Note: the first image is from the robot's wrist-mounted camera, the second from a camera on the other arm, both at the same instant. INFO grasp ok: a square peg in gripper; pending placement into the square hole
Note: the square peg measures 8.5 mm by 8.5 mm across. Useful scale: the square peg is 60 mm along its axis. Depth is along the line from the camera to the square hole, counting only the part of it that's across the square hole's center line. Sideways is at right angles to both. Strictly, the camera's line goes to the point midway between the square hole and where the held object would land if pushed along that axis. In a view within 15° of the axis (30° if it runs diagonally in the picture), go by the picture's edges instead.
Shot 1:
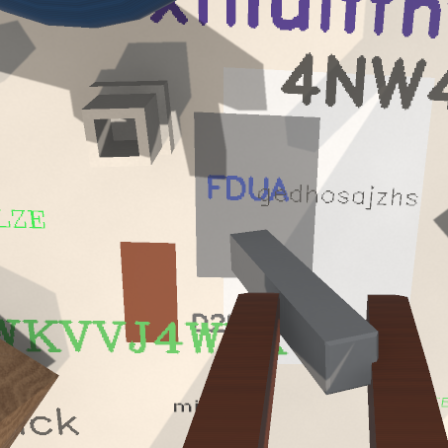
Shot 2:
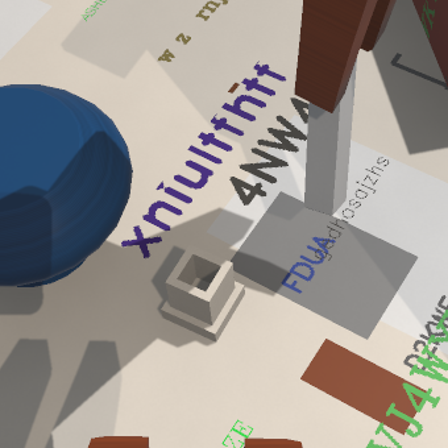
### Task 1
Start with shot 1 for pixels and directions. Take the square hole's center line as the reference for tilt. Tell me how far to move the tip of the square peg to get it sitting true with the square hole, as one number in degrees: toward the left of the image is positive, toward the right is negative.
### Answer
-14°
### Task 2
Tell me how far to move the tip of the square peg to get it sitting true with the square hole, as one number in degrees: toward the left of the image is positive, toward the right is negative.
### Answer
-14°
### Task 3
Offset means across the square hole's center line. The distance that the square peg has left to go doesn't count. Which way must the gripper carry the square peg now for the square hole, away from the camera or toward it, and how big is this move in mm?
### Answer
Toward the camera, 9.0 mm.
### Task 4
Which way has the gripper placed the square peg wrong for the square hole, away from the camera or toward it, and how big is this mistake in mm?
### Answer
Away from the camera, 9.0 mm.
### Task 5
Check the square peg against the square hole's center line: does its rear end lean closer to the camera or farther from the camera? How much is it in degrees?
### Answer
closer, 16°
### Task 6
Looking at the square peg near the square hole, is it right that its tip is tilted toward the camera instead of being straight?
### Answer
No
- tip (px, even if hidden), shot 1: (248, 249)
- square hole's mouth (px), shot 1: (116, 138)
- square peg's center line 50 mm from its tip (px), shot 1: (329, 337)
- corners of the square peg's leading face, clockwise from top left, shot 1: (231, 235), (263, 231), (265, 262), (233, 267)
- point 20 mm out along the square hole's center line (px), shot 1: (91, 167)
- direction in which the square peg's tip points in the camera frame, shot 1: [-0.40, -0.20, 0.90]
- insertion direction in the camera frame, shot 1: [-0.07, -0.36, 0.93]
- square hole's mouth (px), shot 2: (199, 272)
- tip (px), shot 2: (325, 204)
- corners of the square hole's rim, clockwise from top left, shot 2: (192, 253), (221, 266), (205, 291), (176, 279)
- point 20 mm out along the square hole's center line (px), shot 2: (193, 232)
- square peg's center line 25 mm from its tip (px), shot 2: (330, 123)
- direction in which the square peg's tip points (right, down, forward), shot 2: [0.01, 0.78, 0.63]
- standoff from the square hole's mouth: 10.5 mm
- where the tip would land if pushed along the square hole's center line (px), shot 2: (323, 226)
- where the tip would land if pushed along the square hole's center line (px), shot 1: (251, 229)
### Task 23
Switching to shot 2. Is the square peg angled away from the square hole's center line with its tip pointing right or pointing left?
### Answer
left
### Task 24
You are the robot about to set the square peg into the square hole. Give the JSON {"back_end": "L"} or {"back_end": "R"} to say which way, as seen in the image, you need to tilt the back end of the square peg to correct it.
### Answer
{"back_end": "L"}
